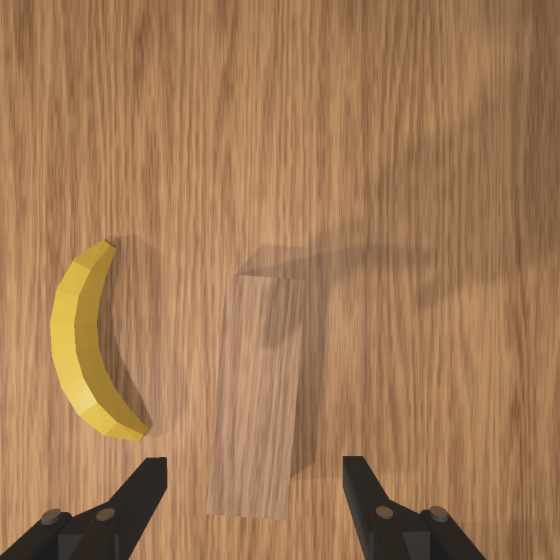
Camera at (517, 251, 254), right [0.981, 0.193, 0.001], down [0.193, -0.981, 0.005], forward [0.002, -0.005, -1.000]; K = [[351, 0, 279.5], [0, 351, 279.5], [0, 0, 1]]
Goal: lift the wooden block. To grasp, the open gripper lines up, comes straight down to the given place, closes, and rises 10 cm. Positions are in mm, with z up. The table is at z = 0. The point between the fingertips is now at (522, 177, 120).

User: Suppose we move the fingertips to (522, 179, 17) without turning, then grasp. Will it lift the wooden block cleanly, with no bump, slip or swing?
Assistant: Yes.

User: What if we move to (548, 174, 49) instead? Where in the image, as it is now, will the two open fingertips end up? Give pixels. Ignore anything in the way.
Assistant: (250, 418) and (365, 417)

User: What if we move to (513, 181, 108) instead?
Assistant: (158, 443) and (319, 442)

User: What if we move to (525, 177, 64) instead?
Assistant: (205, 417) and (329, 416)

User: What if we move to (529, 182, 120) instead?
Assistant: (187, 463) and (362, 462)

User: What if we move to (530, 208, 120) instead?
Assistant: (203, 396) and (379, 394)

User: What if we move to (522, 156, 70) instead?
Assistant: (190, 457) and (317, 456)

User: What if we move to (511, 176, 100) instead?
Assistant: (157, 444) and (310, 442)
